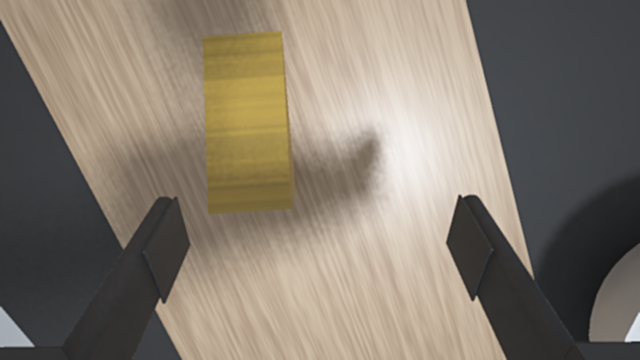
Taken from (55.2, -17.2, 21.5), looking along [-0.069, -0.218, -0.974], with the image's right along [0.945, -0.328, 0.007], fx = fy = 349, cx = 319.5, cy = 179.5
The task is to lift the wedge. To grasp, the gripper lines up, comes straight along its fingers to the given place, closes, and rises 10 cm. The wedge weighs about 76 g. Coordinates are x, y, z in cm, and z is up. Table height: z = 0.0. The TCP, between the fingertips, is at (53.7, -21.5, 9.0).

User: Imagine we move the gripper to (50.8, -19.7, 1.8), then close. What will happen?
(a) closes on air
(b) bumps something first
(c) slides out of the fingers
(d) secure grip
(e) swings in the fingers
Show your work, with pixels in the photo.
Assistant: Open fingertips: (171, 166) and (347, 165)
Their height above the table: 1.8 cm
Way in: clear.
The fingers overlap it by 2.4 cm from their tips.
Width at the pads: 4.6 cm
Once gripped, the pads press on it head-on.
Weight: about 76 g
Center of mass: (251, 142)
The pads can hold that.
Answer: d
